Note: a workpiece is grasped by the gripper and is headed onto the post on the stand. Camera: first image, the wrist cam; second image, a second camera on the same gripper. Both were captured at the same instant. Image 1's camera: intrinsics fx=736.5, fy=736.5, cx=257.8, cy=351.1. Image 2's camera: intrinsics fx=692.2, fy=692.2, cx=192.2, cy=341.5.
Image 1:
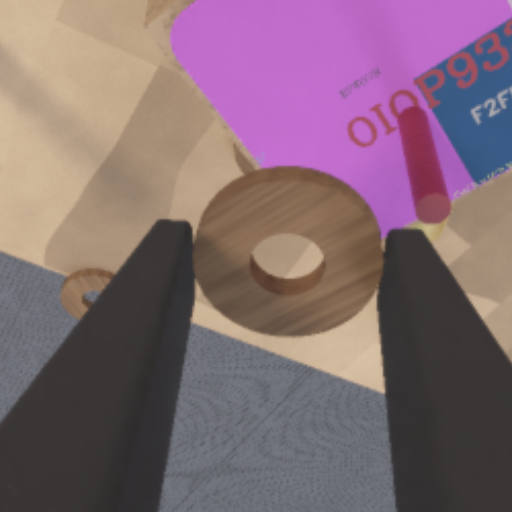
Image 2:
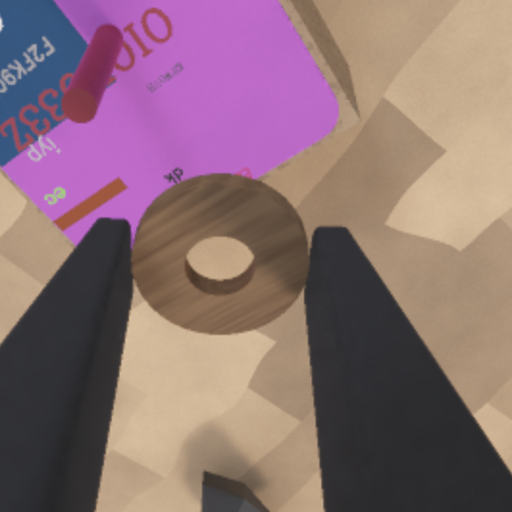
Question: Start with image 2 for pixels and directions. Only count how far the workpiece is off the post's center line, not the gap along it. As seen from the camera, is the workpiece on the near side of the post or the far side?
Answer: far
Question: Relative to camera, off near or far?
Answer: Far
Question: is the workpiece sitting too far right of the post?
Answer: yes
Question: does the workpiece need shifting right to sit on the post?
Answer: no
